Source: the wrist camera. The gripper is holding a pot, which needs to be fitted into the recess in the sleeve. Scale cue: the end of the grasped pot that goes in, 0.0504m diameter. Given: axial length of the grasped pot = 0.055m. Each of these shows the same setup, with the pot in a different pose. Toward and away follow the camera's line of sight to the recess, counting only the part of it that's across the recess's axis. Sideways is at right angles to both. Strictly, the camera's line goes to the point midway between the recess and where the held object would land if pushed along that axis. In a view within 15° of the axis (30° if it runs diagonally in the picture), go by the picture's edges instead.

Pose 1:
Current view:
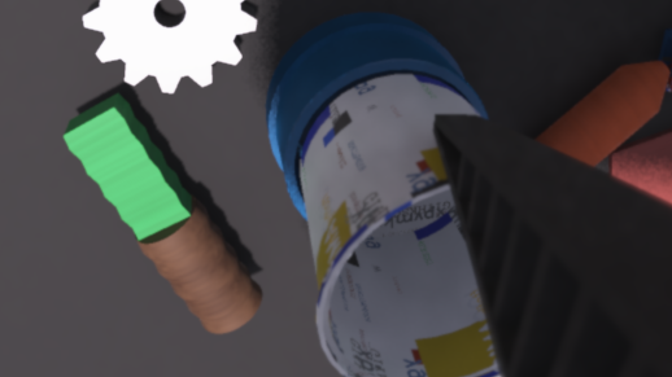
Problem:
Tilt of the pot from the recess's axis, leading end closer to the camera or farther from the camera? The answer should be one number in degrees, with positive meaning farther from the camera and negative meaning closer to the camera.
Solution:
0
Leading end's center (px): (393, 161)
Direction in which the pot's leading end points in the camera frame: [-0.12, -0.54, 0.83]
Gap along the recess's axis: 1.3 mm

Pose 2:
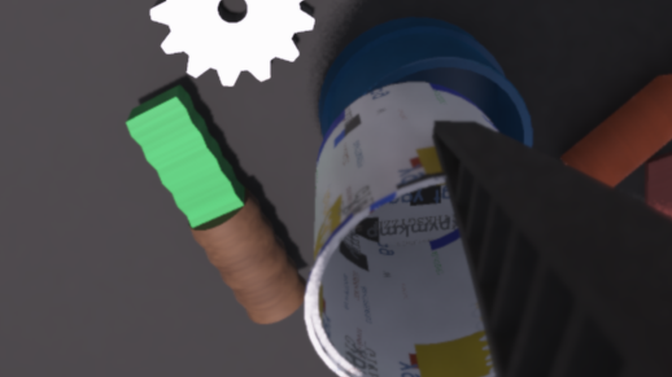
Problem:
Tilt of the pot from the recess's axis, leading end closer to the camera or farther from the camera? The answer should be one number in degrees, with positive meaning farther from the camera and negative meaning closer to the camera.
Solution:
2
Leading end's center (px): (409, 169)
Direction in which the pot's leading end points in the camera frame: [-0.01, -0.50, 0.86]
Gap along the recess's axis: 7.4 mm

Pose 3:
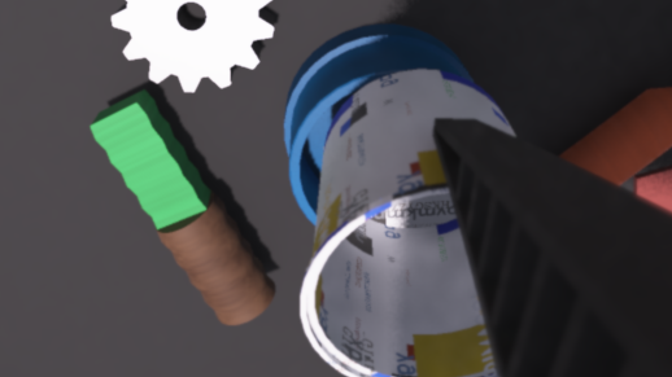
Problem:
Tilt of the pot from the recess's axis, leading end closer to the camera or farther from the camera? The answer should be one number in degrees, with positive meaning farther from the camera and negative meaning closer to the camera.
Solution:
-3
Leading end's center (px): (418, 155)
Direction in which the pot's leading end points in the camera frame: [0.04, -0.58, 0.81]
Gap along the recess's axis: 3.0 mm

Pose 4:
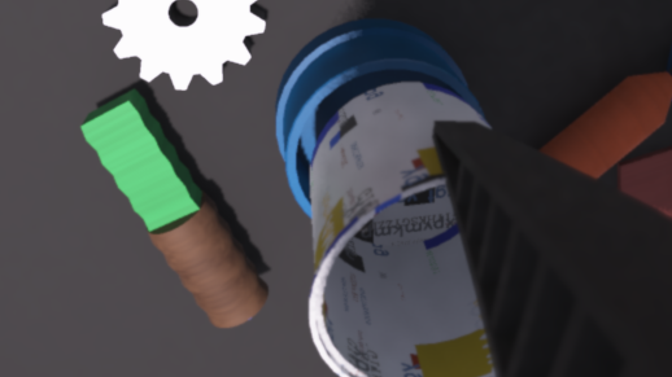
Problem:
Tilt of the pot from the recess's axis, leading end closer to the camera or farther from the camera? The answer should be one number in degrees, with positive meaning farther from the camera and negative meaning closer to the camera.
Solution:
0
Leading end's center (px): (403, 169)
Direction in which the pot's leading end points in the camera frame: [-0.05, -0.50, 0.86]
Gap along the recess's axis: 6.3 mm
